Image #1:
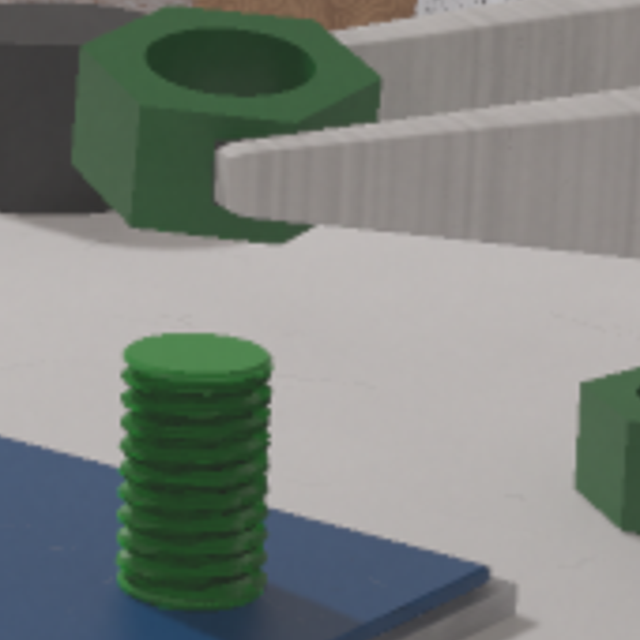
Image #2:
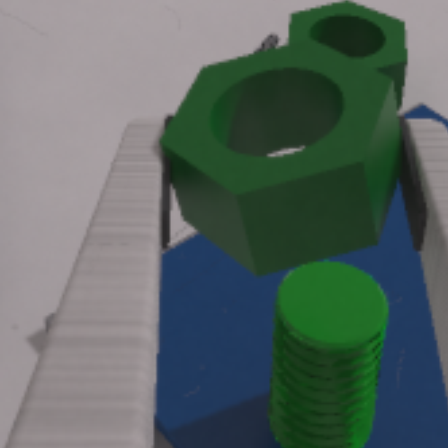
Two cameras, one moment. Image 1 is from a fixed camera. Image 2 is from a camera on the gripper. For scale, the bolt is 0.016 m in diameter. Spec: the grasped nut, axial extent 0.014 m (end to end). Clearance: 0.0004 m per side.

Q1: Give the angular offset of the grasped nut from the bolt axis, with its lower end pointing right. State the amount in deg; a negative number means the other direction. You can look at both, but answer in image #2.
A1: 12.3

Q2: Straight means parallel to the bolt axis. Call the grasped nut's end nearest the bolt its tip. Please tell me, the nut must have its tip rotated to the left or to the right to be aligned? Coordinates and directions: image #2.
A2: To the left.

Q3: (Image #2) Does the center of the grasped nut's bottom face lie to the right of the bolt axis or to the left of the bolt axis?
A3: Left

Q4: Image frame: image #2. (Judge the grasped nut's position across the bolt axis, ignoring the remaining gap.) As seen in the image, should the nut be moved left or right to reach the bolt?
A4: Right
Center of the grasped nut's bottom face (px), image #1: (217, 182)
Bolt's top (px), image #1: (197, 352)
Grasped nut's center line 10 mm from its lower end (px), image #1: (226, 94)
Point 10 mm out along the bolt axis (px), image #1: (200, 260)
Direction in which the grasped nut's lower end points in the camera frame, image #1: [0.01, 0.90, 0.44]
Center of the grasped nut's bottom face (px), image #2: (294, 191)
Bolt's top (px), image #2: (331, 300)
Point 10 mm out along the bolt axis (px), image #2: (336, 248)
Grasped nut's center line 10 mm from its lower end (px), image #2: (281, 132)
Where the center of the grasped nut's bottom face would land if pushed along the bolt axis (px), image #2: (287, 298)
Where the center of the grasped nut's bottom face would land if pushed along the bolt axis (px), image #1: (212, 369)
